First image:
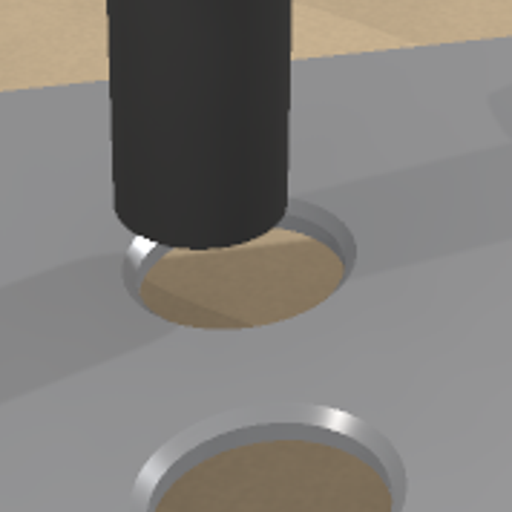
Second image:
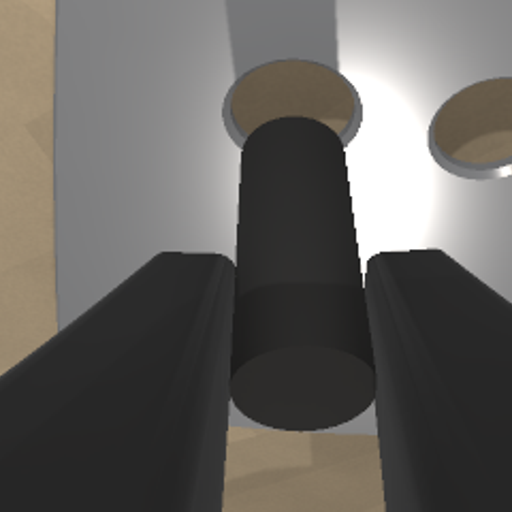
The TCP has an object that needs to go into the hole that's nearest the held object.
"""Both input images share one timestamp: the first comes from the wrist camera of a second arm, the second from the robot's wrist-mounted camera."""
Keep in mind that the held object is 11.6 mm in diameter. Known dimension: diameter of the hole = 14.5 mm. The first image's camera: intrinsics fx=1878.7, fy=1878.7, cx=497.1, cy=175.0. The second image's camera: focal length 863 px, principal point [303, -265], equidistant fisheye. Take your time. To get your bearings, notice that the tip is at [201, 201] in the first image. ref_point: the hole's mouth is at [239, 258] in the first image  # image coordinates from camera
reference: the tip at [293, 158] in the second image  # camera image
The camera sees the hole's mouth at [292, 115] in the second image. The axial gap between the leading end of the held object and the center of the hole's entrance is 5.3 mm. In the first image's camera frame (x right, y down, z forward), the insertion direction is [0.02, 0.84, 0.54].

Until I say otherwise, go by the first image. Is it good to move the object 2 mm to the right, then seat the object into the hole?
No. Tilt the object's rear end 6 degrees to the left, pivoting on its tip. Then make that move, and slide it straight in.
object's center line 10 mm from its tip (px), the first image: [200, 71]
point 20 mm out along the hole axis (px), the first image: [209, 1]
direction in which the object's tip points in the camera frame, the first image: [-0.08, 0.85, 0.53]
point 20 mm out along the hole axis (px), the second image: [293, 237]
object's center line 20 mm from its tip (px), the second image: [298, 277]
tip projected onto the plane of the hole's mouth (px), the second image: [293, 129]
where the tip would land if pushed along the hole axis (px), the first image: [209, 265]
